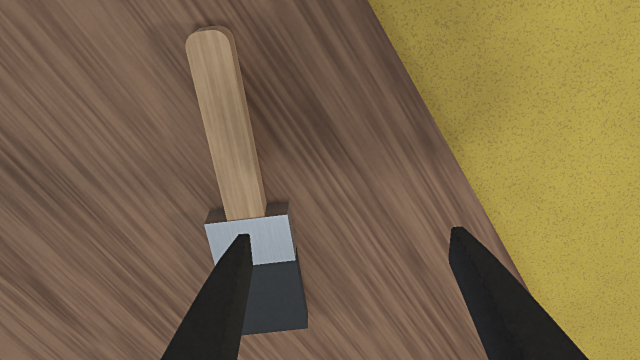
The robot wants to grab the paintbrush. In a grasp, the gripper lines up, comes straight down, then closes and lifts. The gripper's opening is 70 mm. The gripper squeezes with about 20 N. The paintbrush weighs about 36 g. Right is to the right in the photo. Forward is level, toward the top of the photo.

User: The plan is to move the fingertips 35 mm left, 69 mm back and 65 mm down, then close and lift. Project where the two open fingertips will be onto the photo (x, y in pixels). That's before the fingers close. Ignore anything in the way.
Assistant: [207, 290] and [338, 286]

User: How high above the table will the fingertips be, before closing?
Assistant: 3 mm

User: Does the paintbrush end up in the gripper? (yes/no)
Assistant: yes

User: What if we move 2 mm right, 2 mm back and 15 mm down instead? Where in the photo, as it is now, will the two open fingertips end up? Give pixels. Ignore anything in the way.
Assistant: [261, 231] and [443, 225]

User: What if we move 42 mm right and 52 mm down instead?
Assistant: [358, 184] and [514, 179]

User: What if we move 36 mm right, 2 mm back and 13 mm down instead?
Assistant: [350, 235] and [535, 229]

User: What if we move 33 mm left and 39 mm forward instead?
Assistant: [140, 148] and [360, 141]
